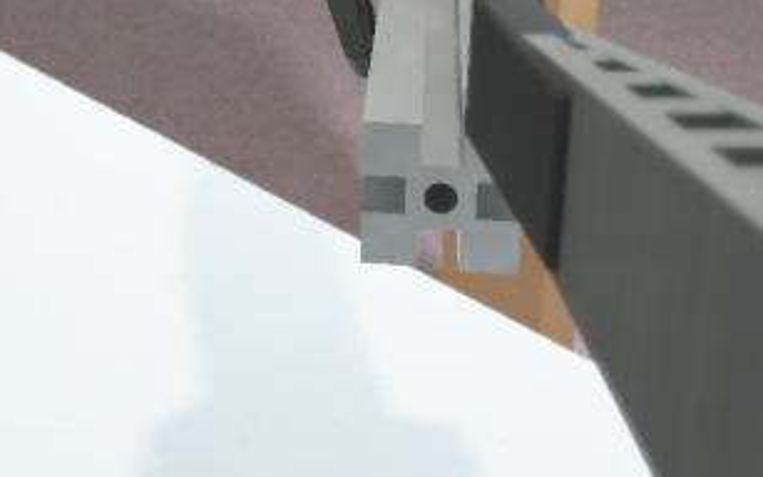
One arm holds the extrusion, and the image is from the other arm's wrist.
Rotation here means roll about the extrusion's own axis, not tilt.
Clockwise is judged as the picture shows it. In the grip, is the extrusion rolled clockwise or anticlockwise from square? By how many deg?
20° clockwise

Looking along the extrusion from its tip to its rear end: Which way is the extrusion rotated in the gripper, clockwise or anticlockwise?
Clockwise

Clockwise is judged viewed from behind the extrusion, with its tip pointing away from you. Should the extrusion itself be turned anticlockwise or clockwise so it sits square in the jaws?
Clockwise

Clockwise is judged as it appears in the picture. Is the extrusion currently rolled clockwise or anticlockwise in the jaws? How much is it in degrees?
20° clockwise
